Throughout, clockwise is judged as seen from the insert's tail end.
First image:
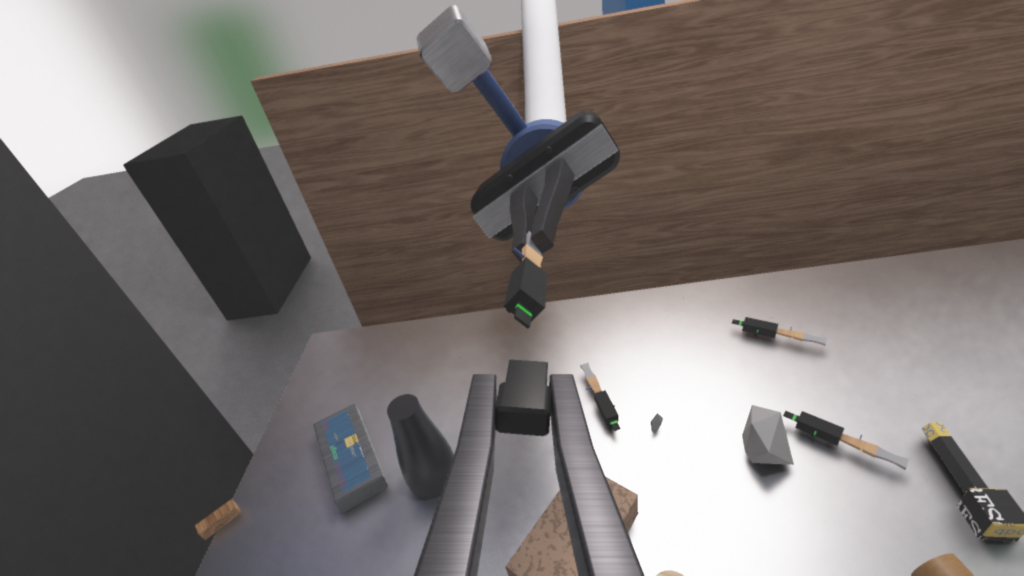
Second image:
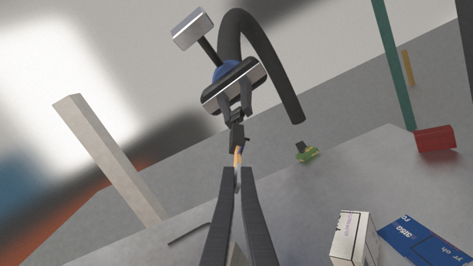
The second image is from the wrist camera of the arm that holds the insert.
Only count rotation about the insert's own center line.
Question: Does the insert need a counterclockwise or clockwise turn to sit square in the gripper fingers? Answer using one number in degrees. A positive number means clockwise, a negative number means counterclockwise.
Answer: -14
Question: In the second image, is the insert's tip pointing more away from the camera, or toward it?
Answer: Away
